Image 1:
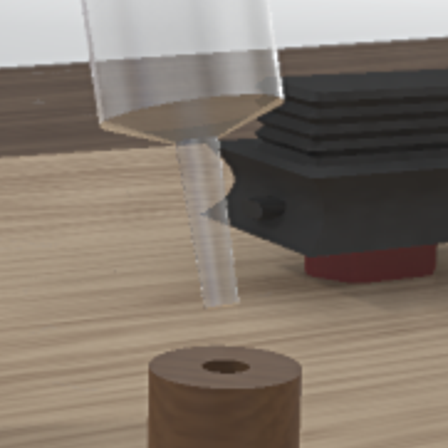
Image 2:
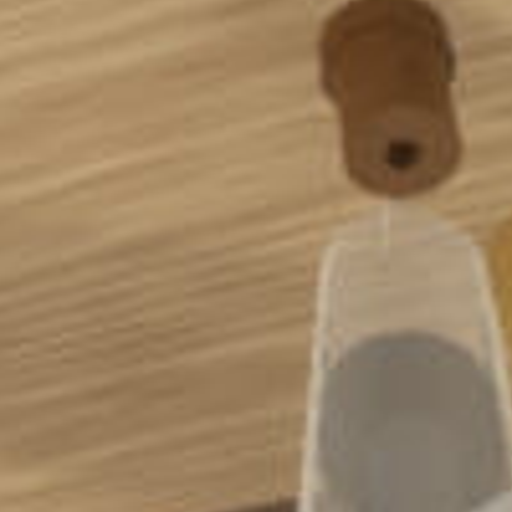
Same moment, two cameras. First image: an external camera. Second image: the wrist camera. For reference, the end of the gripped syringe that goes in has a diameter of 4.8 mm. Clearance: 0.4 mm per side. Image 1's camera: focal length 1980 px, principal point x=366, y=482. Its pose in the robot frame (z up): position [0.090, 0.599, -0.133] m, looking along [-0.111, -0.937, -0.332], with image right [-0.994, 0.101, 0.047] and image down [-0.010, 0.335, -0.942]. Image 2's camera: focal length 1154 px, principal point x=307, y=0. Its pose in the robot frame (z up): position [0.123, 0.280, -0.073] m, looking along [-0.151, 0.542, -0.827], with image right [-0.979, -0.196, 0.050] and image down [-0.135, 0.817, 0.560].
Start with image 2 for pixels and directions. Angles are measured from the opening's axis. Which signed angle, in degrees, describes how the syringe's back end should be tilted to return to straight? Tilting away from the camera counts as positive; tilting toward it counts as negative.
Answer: +20°
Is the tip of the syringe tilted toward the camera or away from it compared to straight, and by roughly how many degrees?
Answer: Away from the camera, 20°
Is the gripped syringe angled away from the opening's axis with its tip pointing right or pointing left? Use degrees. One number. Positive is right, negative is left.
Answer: 3
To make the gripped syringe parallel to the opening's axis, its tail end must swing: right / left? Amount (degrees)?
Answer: 3° right
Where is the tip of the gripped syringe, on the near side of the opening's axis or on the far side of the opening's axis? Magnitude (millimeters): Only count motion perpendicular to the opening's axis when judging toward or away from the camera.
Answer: 3 mm to the far side
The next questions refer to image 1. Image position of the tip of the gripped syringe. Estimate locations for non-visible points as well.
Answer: x=221, y=306
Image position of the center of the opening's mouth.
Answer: x=225, y=366
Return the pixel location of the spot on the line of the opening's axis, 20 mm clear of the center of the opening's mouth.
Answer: x=230, y=190
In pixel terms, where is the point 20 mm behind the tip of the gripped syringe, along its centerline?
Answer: x=193, y=124
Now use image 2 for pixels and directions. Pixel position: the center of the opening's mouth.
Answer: x=402, y=154
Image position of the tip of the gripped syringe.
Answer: x=399, y=208
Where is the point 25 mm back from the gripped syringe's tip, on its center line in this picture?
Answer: x=403, y=300
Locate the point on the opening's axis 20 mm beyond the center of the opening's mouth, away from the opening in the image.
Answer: x=421, y=259
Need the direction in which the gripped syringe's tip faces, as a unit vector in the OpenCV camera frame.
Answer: [0.05, -0.26, 0.96]
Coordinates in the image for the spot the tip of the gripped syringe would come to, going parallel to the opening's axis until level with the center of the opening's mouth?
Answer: x=392, y=170
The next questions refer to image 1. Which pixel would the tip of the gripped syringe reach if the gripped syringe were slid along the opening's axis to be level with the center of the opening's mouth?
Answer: x=220, y=374
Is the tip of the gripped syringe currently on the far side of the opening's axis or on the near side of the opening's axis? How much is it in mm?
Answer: 3 mm to the near side
